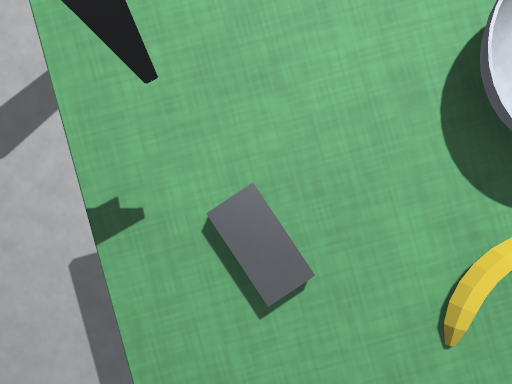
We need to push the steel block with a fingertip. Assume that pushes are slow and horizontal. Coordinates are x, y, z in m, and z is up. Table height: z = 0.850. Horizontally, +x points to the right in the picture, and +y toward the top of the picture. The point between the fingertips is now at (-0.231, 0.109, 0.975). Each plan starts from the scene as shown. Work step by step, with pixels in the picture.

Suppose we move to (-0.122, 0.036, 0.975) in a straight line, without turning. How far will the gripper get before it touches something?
Path of the gripper's tip: (150, 78) to (327, 196)
Height above the table: 0.125 m to 0.125 m
Nothing is in the way.
Answer: All the way

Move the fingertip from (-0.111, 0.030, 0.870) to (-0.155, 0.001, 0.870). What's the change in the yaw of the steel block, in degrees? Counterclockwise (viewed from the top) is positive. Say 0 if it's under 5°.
Center of mass: (260, 242)
Path: (318, 203) to (268, 237)
Looking along the push, its line passes 0.001 m right of the center of mass.
That leaves almost no lever to turn it.
Answer: 0

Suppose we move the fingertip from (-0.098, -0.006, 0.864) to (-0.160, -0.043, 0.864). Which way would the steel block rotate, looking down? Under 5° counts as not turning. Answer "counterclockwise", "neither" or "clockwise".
Center of mass: (260, 242)
Path: (331, 243) to (263, 285)
Looking along the push, its line passes 0.034 m left of the center of mass.
Pushing on the left turns it clockwise.
Answer: clockwise

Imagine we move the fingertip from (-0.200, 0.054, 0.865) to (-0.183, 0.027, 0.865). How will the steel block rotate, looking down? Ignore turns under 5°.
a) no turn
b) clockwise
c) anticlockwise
Center of mass: (260, 242)
Path: (218, 177) to (237, 207)
The line of the push goes through the center of mass.
That leaves almost no lever to turn it.
Answer: a
